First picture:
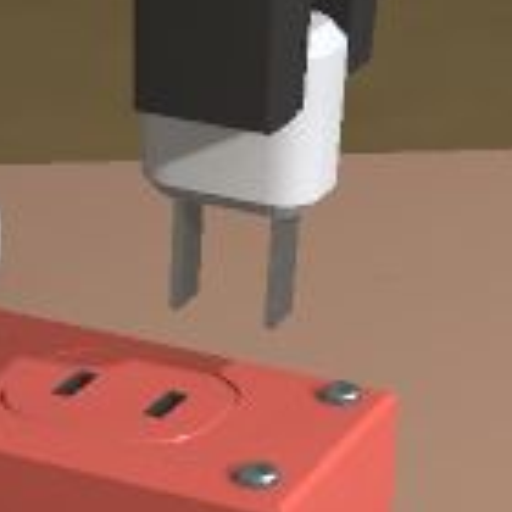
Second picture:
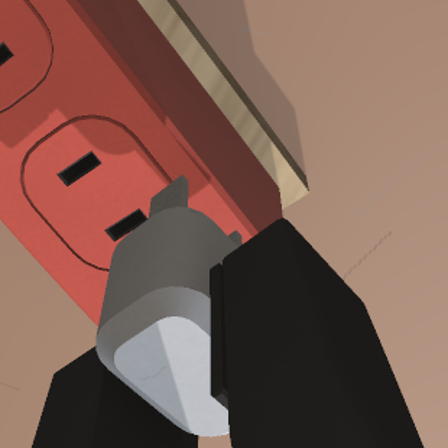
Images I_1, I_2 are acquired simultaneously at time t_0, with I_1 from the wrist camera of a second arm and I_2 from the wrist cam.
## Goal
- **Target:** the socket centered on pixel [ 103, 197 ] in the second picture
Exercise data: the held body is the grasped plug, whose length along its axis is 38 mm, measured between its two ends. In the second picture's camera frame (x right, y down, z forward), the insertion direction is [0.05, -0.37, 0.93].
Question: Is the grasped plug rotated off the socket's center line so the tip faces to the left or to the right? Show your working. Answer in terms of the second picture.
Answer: Tip at (197, 216)
30 mm back along its center line: (194, 337)
If it were straight, that would be at (186, 333)
The difference has a component of 9.2 px to the right
At about 8.25 px/mm, that's 9.2 / 8.25 = 1.1 mm
Its tail end leans asin(1.1 / 30) = 2° that way, so its tip points to the left
So: Left

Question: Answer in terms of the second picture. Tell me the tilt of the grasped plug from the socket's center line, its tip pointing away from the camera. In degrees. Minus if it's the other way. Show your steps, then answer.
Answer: If it were straight, the grasped plug would be seen about 28° from end-on
It's seen about 30° from end-on
Its tail end leans 30 - 28 = 2° further from the camera, so its tip points nearer to the camera
So: -2

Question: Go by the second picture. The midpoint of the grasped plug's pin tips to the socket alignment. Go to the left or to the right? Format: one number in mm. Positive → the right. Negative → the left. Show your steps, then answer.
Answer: Tip at (197, 216), socket at (103, 197)
Gap along the axis ≈ 7.8 mm
Pushed straight in, it lands at (199, 193)
Its miss has a component of 93.2 px to the right
Scale that way ≈ 6.07 px/mm
Offset = 93.2 / 6.07 = 15.4 mm
So: -15.4

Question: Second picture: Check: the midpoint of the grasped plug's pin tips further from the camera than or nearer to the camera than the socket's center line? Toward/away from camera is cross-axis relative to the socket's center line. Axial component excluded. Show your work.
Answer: The second picture: tip at (197, 216), socket at (103, 197)
The first picture: tip at (230, 311), socket at (119, 393)
Let g be the gap along the axis, d the offset away from the second picture's camera, and s the offset to the right in the second picture
s ≈ 15.4 mm
In the second picture it looks -1.9 mm out along the axis: 0.48 g + 0.87 d - 0.11 s = -1.9
In the first picture it looks 10.4 mm out along the axis: 0.91 g - 0.41 d + 0.09 s = 10.4
Solving: g = 7.8 mm, d = -4.6 mm
So: Nearer

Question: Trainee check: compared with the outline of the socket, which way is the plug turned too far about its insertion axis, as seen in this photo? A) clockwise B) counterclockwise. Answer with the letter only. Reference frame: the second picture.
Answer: B

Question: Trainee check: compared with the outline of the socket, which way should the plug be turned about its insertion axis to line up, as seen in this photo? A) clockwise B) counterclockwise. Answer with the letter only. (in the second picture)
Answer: A
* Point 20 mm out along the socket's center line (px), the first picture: (118, 241)
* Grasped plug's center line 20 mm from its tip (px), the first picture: (240, 159)
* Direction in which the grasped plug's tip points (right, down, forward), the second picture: [0.02, -0.39, 0.92]
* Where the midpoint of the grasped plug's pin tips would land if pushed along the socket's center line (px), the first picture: (229, 367)
